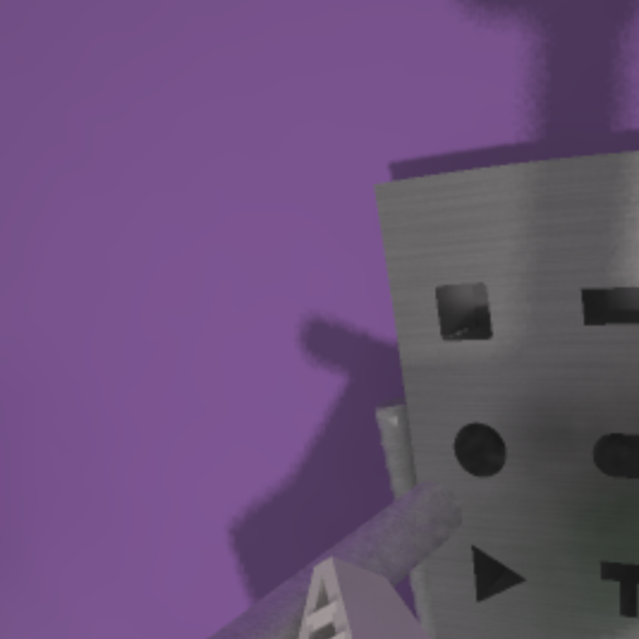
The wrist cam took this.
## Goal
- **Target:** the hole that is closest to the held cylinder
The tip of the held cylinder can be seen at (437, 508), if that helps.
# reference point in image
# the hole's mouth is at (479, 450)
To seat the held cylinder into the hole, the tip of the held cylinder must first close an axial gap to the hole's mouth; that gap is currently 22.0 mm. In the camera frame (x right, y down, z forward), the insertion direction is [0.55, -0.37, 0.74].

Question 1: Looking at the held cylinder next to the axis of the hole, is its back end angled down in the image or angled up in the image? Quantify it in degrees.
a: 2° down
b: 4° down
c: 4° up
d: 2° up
b
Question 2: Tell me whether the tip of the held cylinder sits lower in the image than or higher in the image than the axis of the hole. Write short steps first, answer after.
Leading end at (437, 508), hole at (479, 450)
Gap along the axis ≈ 22.0 mm
Pushed straight in, it lands at (489, 464)
Its miss has a component of 11.9 px down in the image
Scale that way ≈ 5.1 px/mm
Offset = 11.9 / 5.1 = 2.3 mm
=> lower
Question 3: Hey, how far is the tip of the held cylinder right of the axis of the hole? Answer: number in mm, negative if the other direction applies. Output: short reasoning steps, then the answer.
Leading end at (437, 508), hole at (479, 450)
Gap along the axis ≈ 22.0 mm
Pushed straight in, it lands at (489, 464)
Its miss has a component of 11.0 px right
Scale that way ≈ 5.15 px/mm
Offset = 11.0 / 5.15 = 2.1 mm
=> 2.1
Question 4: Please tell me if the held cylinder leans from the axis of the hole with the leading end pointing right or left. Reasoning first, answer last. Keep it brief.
Leading end at (437, 508)
30 mm back along its center line: (323, 598)
If it were straight, that would be at (336, 590)
The difference has a component of 14.9 px left
At about 6.66 px/mm, that's 14.9 / 6.66 = 2.2 mm
Its back end leans asin(2.2 / 30) = 4° that way, so its leading end points right
=> right
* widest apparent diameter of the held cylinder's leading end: 55 px
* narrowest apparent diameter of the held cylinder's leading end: 42 px
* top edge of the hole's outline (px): (482, 423)
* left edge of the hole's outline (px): (453, 444)
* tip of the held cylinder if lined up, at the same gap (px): (426, 491)
